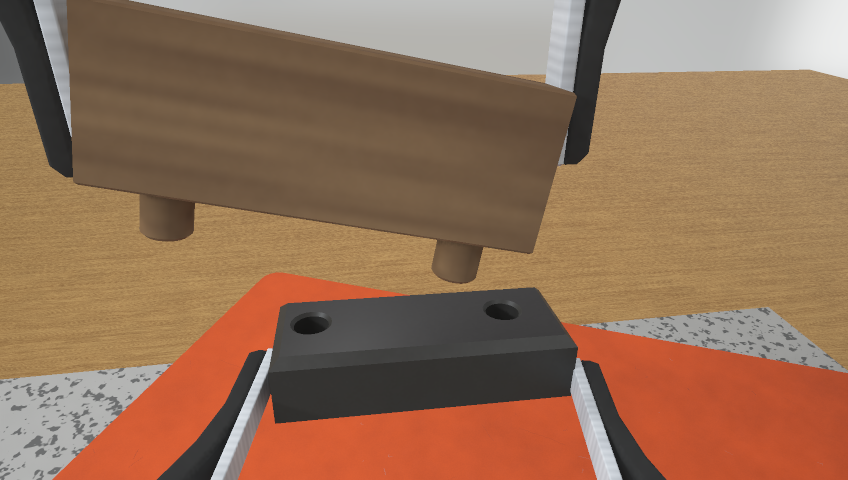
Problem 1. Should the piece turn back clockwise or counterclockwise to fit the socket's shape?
counterclockwise

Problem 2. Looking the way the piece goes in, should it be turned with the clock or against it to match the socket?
Against it

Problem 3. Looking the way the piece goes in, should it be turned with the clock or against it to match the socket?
Against it

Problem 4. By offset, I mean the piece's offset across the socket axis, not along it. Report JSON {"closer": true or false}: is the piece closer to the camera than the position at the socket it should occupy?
{"closer": true}

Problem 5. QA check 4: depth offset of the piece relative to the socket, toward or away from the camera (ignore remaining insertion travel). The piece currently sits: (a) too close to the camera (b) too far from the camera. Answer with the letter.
a

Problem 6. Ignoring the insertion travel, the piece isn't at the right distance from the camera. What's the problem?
It's too close to the camera.

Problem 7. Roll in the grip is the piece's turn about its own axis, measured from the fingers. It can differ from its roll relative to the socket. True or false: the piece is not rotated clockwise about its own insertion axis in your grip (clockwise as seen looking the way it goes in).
False

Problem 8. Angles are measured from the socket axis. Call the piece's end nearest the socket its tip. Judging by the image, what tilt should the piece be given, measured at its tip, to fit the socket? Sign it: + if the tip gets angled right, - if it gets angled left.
11°

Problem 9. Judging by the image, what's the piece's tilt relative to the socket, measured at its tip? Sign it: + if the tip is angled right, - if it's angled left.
-11°

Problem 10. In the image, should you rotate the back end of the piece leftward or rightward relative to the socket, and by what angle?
Leftward, 11°

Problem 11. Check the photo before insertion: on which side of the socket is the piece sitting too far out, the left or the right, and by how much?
The left, 18 mm

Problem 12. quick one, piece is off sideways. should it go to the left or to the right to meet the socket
to the right

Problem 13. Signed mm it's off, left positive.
18 mm

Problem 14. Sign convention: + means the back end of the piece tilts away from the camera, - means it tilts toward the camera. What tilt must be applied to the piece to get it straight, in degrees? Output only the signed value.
-3

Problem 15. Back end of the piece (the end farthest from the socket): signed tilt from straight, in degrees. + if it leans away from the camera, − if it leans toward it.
3°
